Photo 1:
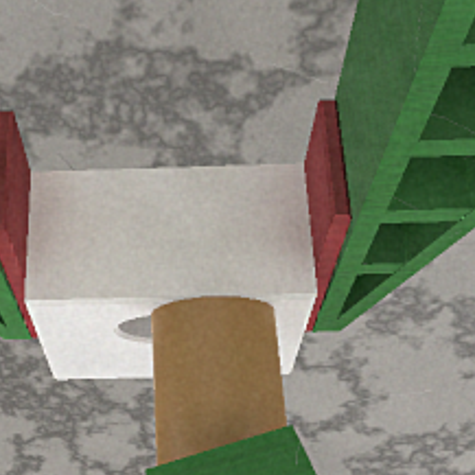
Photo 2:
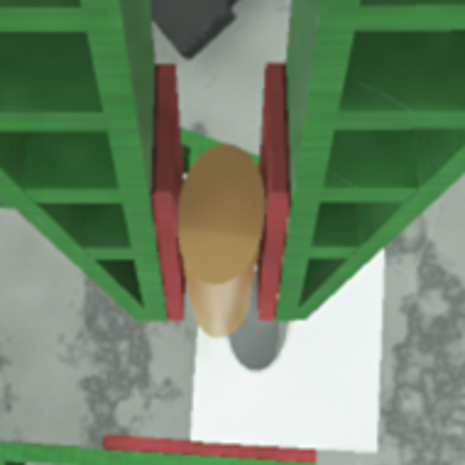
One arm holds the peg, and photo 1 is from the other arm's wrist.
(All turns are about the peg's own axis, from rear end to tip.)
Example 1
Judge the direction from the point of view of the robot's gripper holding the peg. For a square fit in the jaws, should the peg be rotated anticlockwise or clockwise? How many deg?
Anticlockwise, 6 degrees

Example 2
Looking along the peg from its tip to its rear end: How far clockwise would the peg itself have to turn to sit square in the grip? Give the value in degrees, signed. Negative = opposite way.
6

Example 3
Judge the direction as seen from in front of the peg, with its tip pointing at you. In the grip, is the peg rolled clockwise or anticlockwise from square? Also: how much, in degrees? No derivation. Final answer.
Anticlockwise, 6 degrees

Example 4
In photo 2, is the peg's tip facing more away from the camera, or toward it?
Away
